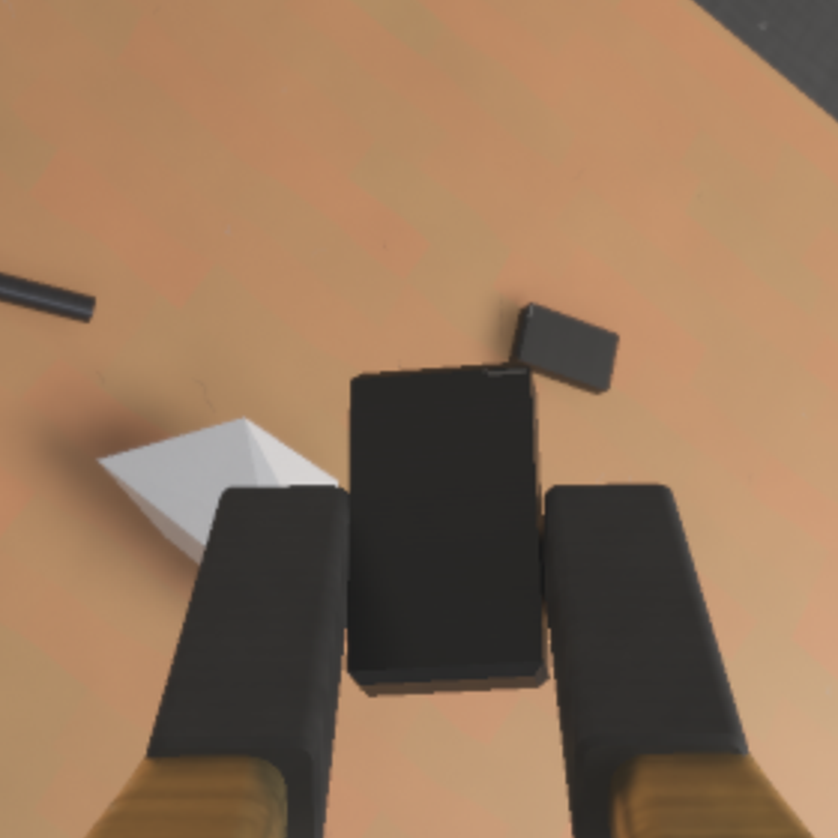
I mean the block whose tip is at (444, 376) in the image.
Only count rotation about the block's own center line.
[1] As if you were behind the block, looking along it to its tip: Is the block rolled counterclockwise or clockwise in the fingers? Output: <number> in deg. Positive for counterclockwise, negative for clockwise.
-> 8
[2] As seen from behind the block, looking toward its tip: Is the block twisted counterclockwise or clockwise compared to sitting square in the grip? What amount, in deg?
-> 8° counterclockwise
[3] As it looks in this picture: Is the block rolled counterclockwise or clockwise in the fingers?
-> counterclockwise
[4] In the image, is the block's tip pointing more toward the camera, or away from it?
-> away
